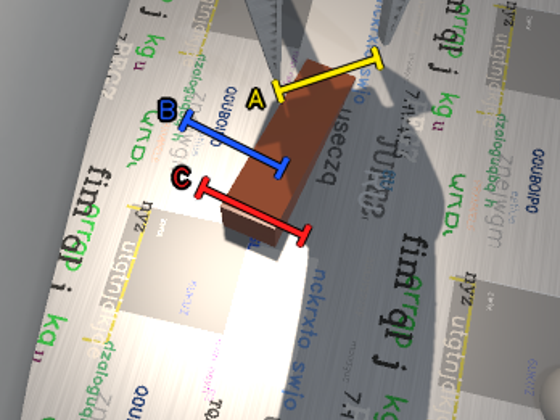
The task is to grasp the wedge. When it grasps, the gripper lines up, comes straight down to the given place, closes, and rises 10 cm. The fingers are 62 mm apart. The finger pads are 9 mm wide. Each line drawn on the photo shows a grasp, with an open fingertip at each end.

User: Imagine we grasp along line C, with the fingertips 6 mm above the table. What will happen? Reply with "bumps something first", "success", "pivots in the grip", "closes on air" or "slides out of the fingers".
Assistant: success
